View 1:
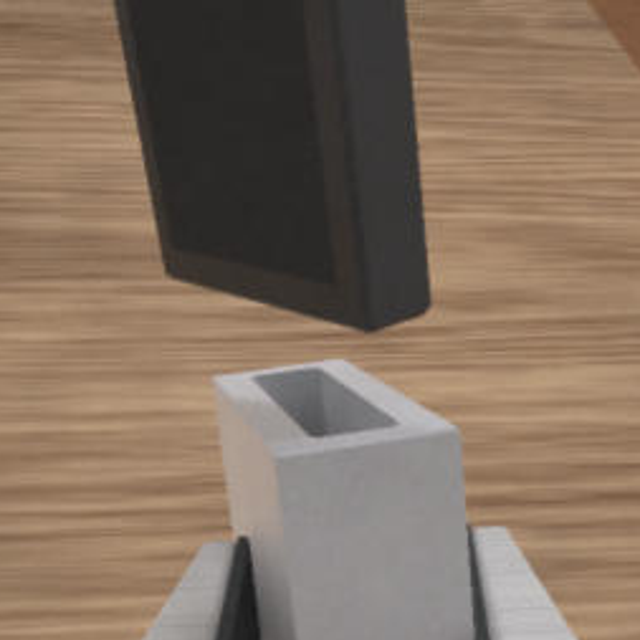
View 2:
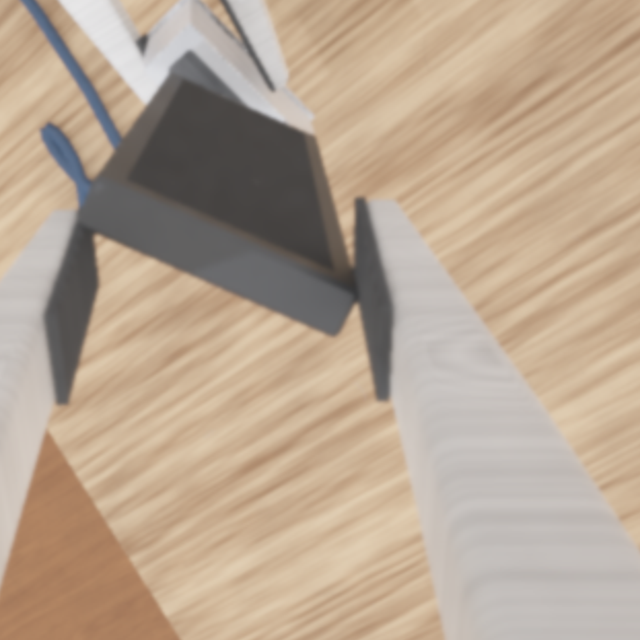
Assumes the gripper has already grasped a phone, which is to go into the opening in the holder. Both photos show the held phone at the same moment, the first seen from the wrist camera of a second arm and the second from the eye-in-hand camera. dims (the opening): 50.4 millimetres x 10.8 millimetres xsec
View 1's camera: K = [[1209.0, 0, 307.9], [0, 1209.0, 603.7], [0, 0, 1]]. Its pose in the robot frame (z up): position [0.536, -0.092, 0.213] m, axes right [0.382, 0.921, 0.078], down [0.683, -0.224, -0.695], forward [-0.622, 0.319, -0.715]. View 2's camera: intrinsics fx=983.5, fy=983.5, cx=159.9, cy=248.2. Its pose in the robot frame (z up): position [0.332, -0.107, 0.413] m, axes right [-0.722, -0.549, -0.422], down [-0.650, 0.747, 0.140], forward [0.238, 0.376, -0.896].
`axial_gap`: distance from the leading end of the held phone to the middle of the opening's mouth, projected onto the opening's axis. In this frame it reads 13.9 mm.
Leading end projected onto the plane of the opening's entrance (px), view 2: (235, 104)

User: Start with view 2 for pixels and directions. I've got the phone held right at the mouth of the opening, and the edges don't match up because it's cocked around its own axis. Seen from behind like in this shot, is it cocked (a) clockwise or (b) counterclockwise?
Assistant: b

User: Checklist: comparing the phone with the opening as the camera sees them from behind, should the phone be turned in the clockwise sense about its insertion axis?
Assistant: Yes
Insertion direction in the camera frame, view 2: [0.03, -0.43, 0.90]

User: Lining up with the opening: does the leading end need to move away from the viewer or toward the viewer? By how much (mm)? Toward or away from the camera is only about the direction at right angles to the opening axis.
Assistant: Away, 3.2 mm

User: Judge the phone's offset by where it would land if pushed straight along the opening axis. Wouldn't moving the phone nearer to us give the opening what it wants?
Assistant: No
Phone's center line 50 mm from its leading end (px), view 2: (232, 151)
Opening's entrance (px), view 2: (233, 114)
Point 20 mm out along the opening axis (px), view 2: (235, 135)

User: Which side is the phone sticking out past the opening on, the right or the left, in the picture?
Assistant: right

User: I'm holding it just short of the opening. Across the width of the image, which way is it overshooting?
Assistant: To the right.

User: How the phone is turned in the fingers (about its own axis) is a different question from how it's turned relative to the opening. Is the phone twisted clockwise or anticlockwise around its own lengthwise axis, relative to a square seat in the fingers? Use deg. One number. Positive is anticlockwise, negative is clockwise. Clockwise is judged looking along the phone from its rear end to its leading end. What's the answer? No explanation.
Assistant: -26
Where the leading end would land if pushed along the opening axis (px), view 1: (297, 402)
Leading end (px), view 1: (285, 295)
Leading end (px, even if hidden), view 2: (237, 118)
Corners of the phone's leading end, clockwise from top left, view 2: (170, 74), (314, 138), (302, 161), (160, 98)
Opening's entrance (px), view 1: (315, 397)

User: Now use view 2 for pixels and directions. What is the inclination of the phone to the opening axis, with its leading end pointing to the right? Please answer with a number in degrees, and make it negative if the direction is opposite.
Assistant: +3

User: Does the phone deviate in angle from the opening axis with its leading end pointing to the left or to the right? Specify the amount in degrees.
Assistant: Right, 3 deg

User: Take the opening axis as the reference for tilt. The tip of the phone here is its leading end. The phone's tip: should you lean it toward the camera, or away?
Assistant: toward

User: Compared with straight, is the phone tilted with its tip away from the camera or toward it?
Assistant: It's tilted with its tip away from the camera.
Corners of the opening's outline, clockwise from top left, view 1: (248, 376), (318, 366), (403, 425), (311, 439)
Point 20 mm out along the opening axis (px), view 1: (298, 242)
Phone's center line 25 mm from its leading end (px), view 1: (255, 85)

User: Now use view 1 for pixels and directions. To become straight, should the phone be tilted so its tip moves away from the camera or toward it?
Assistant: It should be tilted so its tip moves toward the camera.
